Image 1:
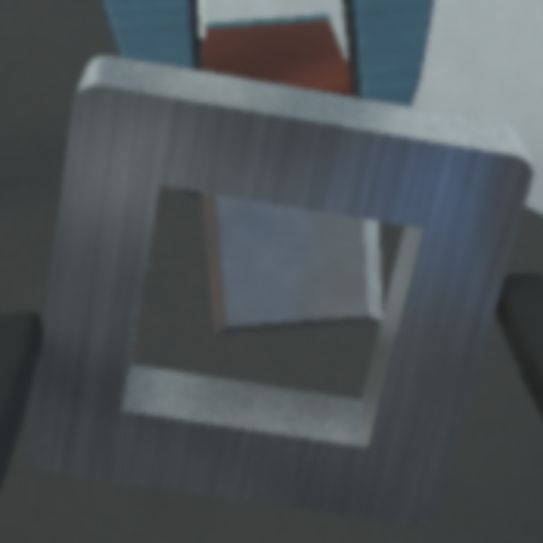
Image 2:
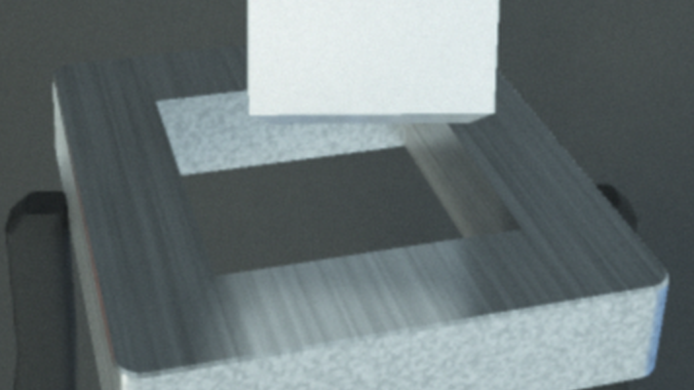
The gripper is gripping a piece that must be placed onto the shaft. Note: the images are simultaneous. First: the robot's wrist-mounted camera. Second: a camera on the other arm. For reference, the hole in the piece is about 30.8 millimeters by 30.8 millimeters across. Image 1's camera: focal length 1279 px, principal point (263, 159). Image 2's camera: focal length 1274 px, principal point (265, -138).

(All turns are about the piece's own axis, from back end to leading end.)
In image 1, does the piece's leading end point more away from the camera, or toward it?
Away
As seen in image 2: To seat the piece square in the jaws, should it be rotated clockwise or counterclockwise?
Clockwise
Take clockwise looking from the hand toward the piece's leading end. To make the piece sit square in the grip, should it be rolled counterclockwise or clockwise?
Counterclockwise
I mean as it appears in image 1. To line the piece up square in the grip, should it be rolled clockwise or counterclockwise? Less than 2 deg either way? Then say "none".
Counterclockwise
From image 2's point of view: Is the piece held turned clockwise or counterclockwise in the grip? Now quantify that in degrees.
Counterclockwise, 14 deg
